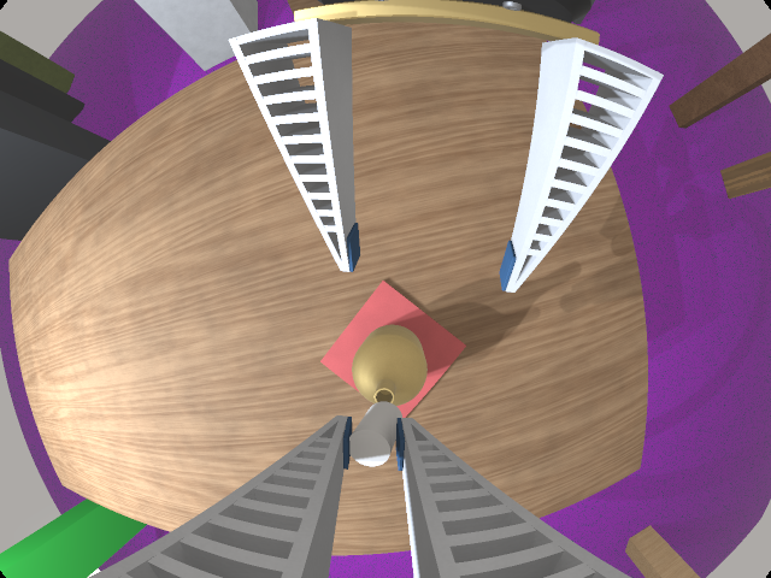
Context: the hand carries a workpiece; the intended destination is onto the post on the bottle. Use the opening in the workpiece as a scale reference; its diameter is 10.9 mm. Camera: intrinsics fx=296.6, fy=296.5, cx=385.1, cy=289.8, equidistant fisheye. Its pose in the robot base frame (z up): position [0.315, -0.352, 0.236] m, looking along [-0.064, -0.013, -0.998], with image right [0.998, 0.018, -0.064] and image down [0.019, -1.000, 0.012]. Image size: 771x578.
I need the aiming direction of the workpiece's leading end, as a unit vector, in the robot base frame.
[0.14, 0.00, -0.99]
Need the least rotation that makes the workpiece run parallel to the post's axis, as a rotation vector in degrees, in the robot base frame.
[0, 8, 0]
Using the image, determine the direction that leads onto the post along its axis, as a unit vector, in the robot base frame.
[0.00, 0.00, -1.00]
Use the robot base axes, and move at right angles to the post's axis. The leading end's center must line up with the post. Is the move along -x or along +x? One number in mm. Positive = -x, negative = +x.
1.9
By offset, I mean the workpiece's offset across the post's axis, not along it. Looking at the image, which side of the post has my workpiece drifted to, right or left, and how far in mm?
Right, 1.9 mm
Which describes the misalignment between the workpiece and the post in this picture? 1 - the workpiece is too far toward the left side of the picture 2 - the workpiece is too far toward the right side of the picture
2
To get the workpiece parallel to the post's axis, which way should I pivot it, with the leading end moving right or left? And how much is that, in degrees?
left, 8°
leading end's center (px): (385, 417)
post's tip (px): (384, 397)
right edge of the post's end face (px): (394, 399)
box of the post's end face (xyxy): [374, 388, 394, 406]
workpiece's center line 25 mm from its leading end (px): (370, 445)
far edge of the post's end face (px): (382, 406)
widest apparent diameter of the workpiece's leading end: 36 px
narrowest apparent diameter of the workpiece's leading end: 31 px
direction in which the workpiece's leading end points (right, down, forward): [0.21, -0.01, 0.98]
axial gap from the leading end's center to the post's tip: 23.0 mm
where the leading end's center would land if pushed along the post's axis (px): (388, 398)
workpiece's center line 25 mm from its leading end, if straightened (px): (380, 446)
